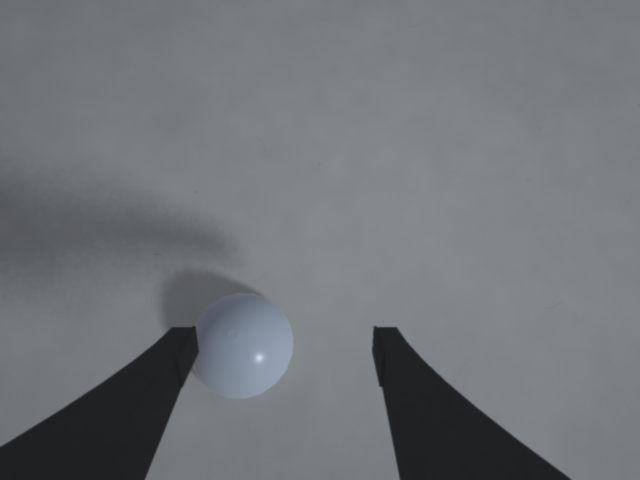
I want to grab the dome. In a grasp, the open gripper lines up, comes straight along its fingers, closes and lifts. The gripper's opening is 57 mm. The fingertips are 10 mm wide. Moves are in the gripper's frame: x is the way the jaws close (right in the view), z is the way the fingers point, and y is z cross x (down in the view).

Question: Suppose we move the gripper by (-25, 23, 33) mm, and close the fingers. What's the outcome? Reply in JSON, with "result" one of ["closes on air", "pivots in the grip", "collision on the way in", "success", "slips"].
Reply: {"result": "success"}
